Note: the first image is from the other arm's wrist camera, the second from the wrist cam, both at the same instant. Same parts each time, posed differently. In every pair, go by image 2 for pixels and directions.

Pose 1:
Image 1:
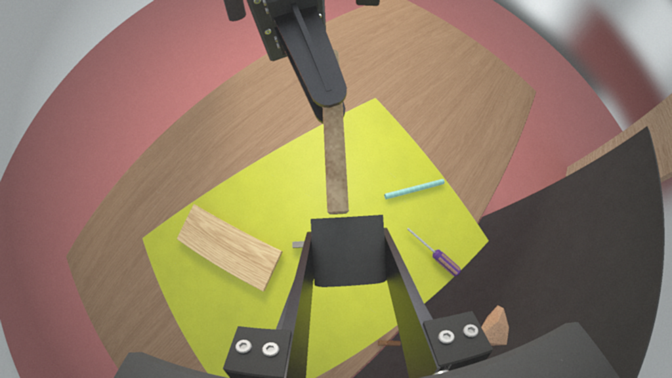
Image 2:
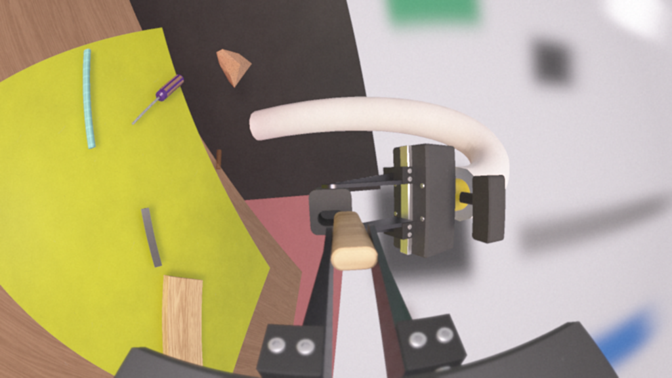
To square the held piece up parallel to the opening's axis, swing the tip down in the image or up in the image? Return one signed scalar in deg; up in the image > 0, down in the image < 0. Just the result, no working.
0
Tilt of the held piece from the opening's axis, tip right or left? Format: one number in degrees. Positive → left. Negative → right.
1
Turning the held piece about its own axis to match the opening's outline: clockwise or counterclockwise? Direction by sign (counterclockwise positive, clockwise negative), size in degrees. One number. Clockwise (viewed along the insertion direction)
0
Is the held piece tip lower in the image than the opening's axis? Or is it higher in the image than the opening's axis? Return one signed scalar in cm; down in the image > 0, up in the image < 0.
-0.1
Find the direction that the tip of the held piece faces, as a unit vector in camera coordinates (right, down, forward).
[0.01, -0.07, 1.00]

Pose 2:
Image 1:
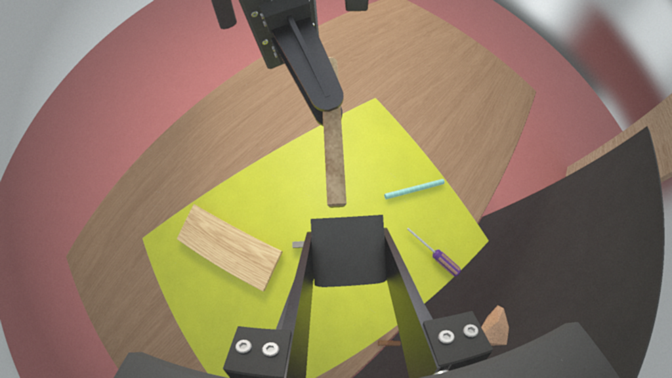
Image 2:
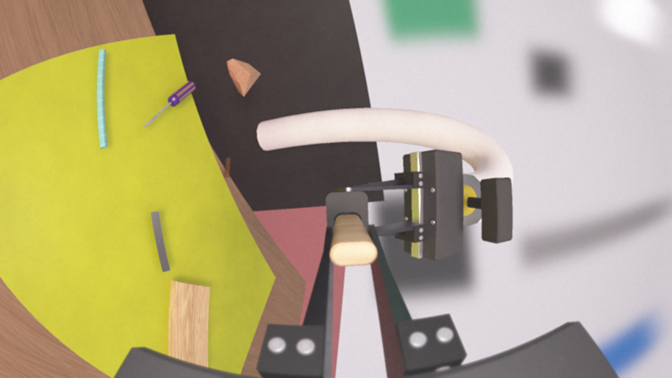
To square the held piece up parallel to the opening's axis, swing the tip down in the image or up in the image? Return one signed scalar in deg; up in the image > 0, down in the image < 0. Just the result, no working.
0
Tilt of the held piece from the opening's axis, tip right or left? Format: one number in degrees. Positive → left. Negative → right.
0
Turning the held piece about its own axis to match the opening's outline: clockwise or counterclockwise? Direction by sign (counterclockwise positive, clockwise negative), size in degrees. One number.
0
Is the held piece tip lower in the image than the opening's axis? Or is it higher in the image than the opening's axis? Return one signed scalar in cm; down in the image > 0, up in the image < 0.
0.0
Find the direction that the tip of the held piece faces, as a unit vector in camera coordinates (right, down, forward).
[0.02, -0.02, 1.00]

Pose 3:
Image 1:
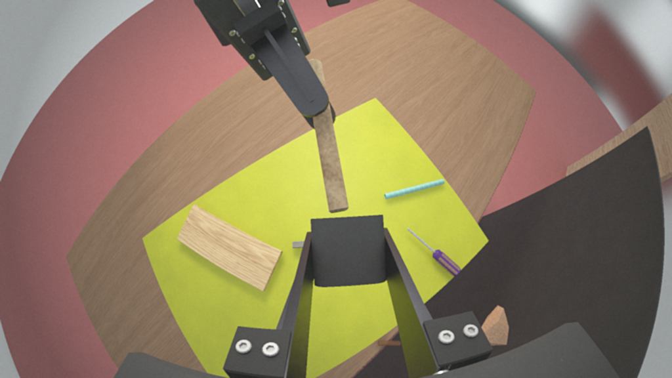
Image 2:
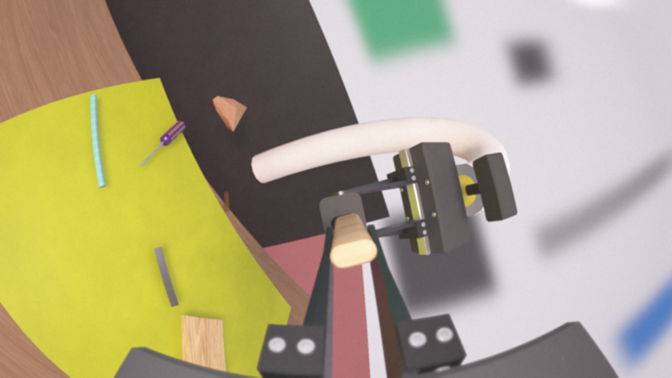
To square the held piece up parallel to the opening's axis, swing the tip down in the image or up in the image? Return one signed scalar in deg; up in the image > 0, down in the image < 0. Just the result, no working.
-7
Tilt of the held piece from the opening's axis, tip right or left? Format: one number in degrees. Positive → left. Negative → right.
1
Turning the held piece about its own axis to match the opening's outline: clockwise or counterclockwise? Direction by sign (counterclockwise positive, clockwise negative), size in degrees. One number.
-2
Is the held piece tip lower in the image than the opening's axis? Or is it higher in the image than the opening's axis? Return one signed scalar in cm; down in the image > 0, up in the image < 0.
-0.1
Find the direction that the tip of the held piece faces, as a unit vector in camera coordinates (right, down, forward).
[0.02, -0.02, 1.00]
